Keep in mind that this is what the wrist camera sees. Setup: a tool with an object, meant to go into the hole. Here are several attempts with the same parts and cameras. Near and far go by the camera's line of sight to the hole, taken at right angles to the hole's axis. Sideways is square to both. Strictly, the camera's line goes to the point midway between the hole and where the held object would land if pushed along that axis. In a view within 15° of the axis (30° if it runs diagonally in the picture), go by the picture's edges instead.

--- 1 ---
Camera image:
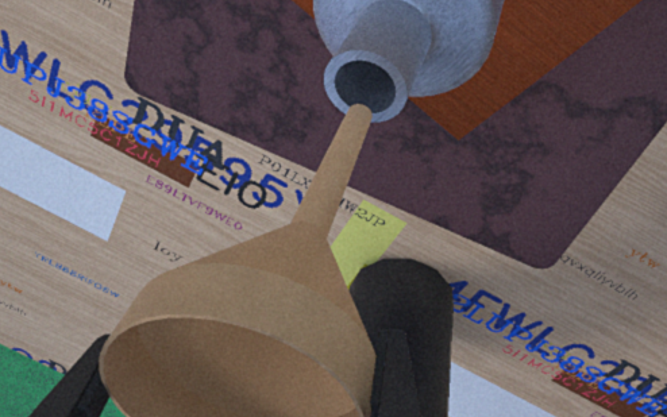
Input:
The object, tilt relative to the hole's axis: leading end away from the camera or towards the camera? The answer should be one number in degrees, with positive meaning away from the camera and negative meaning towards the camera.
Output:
1
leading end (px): (360, 114)

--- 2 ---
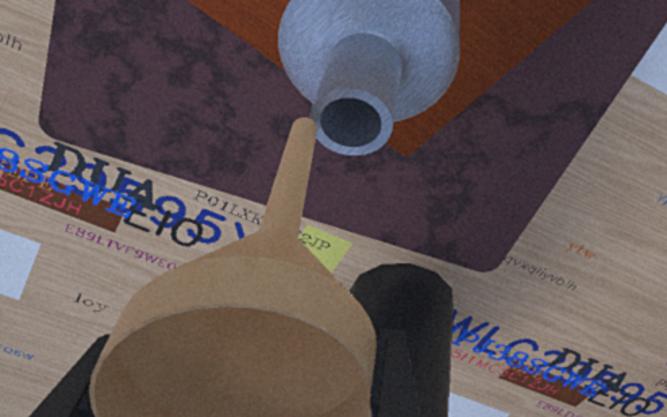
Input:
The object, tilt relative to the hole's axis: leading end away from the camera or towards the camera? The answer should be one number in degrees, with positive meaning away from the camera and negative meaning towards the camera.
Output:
5
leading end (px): (304, 127)
